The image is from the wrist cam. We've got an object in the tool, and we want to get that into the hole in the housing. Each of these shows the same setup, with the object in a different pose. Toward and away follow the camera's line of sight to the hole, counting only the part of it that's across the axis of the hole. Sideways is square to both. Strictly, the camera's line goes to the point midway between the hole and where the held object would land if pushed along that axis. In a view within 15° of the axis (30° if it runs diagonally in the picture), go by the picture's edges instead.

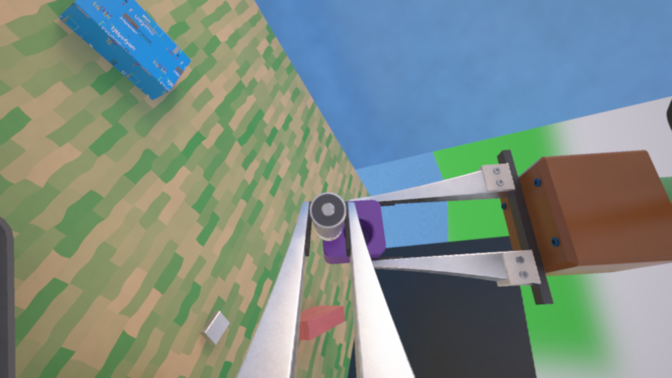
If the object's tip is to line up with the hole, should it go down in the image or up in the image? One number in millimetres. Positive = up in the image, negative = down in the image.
0.5
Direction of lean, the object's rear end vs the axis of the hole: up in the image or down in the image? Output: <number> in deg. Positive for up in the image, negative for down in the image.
-7
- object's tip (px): (328, 227)
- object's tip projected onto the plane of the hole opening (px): (328, 232)

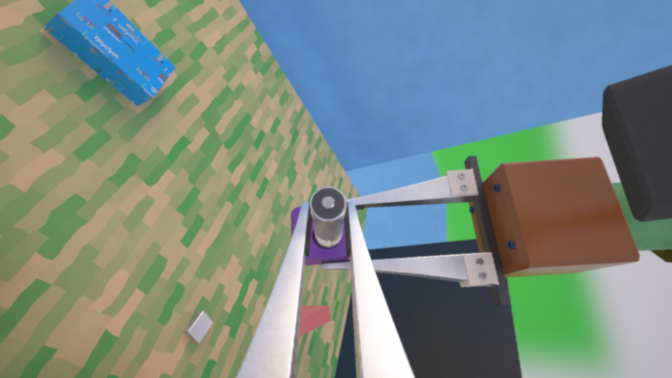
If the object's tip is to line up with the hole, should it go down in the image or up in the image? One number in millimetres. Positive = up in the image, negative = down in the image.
4.2
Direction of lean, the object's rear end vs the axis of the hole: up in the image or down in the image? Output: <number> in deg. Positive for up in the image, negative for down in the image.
0
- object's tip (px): (328, 233)
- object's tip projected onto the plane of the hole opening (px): (328, 242)

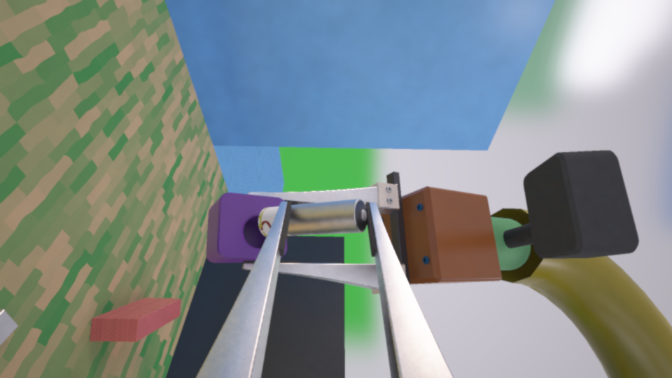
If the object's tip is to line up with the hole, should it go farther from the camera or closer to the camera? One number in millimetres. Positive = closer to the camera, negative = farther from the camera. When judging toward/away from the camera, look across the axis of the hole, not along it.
1.7
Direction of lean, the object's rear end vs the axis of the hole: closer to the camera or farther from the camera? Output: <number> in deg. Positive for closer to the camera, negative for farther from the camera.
-26
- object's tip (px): (267, 222)
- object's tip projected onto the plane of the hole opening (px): (260, 225)

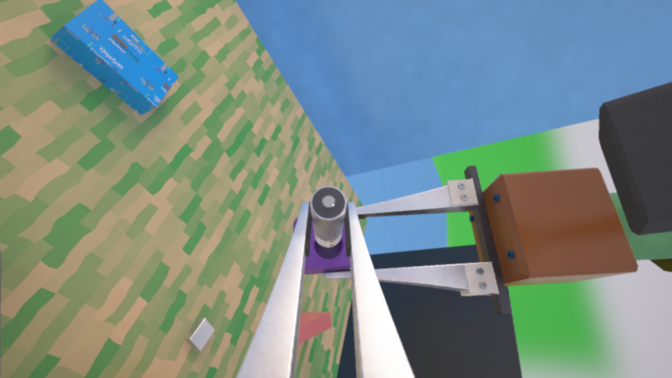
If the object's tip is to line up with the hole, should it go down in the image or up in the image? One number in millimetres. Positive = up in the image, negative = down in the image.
0.0
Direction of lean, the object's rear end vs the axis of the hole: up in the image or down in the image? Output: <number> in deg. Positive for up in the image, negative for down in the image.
0
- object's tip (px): (328, 234)
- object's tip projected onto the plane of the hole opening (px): (328, 244)

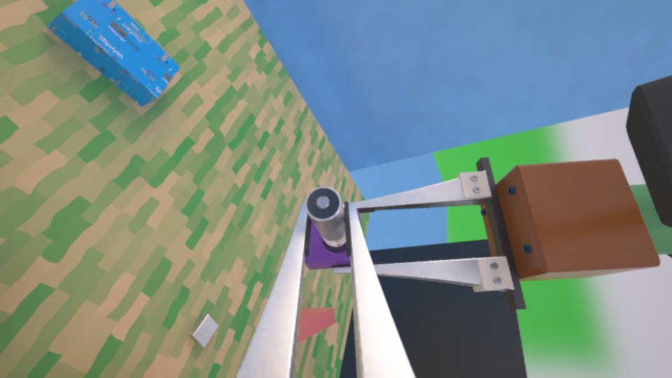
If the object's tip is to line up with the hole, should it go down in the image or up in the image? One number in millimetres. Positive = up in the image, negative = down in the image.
1.4
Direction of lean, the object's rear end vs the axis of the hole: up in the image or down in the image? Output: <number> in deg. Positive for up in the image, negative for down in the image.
0
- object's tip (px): (335, 233)
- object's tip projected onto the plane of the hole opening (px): (335, 241)

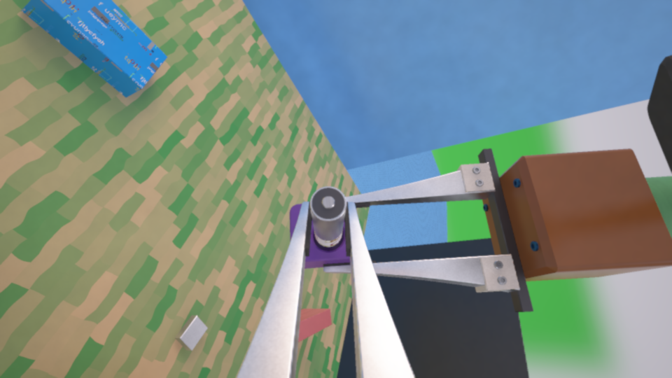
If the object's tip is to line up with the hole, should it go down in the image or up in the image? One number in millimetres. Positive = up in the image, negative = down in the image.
0.0
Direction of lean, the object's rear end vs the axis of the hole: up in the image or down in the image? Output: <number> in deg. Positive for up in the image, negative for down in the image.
0
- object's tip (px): (328, 233)
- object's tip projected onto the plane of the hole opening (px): (328, 235)

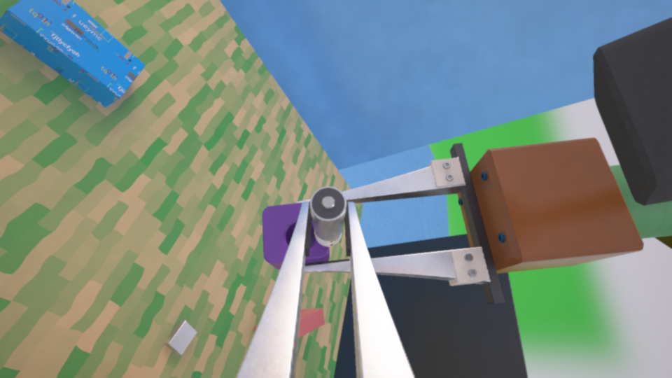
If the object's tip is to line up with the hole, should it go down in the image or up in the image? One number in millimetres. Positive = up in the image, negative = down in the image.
0.4
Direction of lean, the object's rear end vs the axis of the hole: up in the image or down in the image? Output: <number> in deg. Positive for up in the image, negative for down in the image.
0
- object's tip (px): (328, 233)
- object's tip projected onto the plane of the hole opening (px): (328, 236)

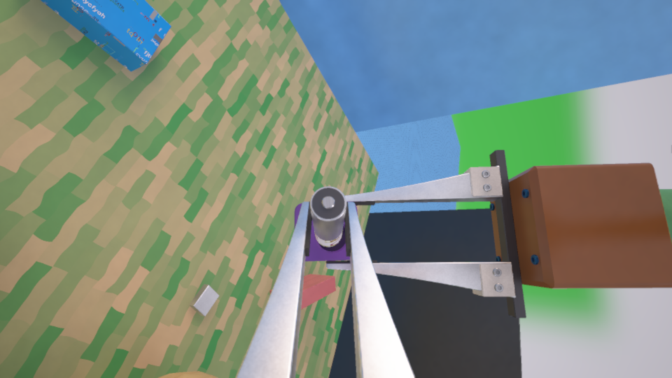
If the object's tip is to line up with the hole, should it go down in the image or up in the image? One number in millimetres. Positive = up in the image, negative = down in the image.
-0.7
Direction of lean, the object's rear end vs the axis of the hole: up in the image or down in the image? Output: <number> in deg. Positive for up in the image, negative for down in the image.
9
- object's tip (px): (328, 233)
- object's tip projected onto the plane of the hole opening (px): (328, 234)
